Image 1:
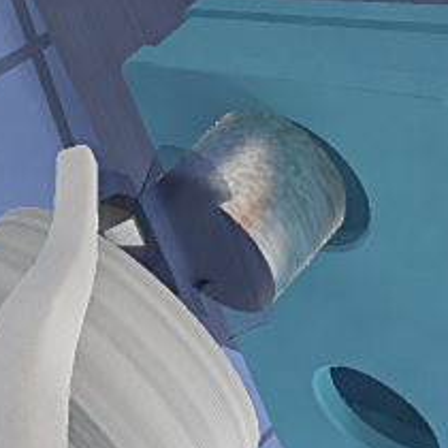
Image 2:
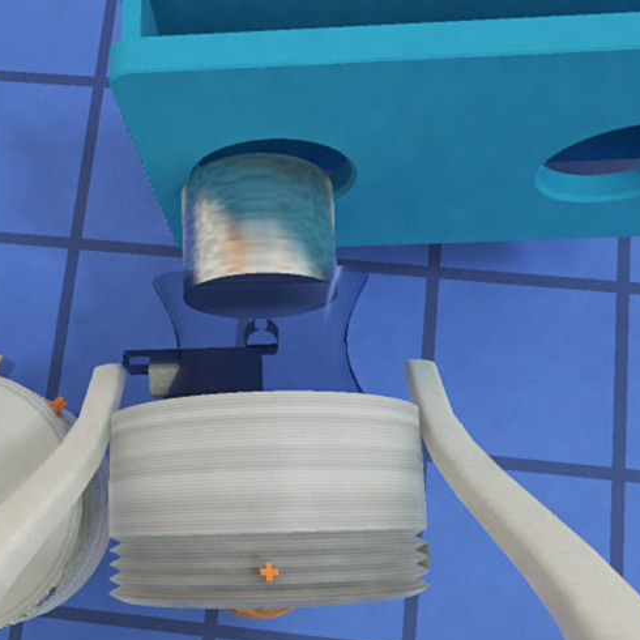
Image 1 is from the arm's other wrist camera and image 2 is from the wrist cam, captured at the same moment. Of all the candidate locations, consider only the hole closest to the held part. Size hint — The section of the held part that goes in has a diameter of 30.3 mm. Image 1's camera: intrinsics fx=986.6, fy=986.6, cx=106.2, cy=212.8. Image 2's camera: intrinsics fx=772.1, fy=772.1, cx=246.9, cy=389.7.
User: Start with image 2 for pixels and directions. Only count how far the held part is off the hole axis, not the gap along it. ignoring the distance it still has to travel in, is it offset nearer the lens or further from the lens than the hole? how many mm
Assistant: further from the lens, 2.3 mm
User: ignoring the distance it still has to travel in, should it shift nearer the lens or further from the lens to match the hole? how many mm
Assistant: nearer the lens, 2.3 mm
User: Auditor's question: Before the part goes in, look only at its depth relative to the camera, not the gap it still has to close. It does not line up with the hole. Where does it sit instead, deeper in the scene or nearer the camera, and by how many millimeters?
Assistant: Deeper in the scene, 2.3 mm
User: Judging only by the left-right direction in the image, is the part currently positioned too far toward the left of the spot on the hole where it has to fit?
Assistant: Yes
